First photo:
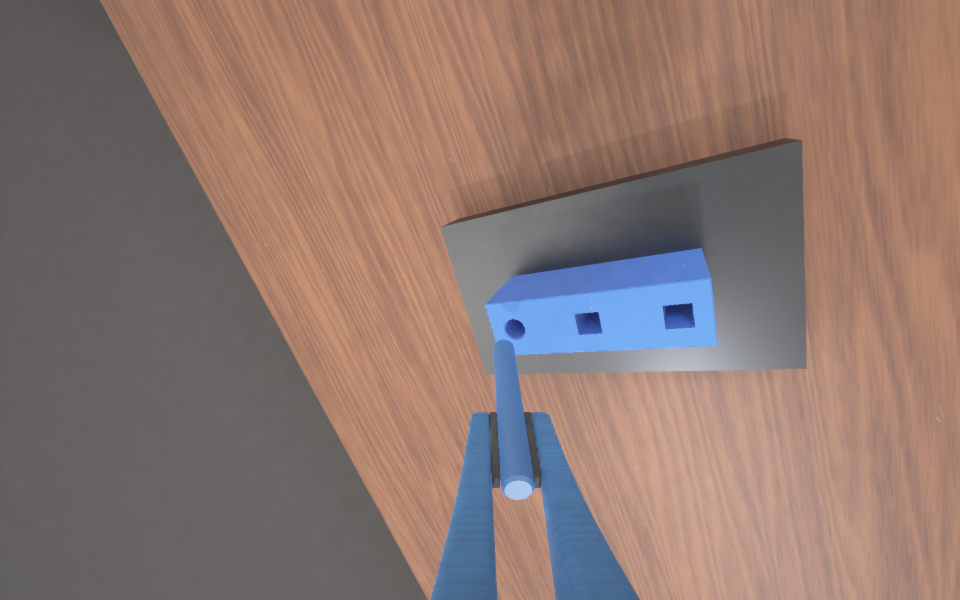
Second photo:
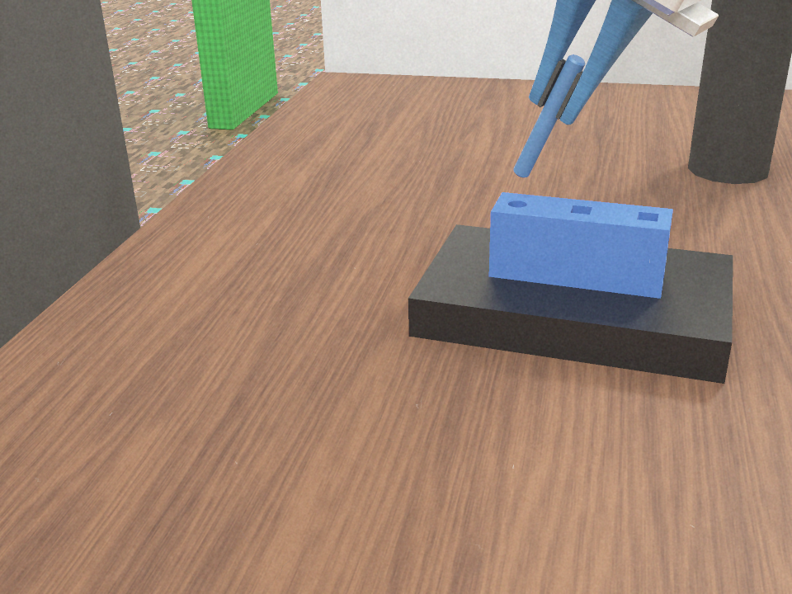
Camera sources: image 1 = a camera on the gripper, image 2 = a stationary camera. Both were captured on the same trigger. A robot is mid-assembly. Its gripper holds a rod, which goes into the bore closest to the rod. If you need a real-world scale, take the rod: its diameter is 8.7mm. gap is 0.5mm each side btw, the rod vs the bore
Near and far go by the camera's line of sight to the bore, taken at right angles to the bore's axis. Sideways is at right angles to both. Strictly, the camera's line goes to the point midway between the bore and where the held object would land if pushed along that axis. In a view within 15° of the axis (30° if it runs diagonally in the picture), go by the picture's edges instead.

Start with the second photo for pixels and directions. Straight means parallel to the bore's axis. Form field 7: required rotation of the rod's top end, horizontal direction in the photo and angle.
Left, 21°

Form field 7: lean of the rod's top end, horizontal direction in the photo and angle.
Right, 21°

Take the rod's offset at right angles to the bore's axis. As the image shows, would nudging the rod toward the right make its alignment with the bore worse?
Yes

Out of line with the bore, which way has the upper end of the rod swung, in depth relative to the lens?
Toward the lens
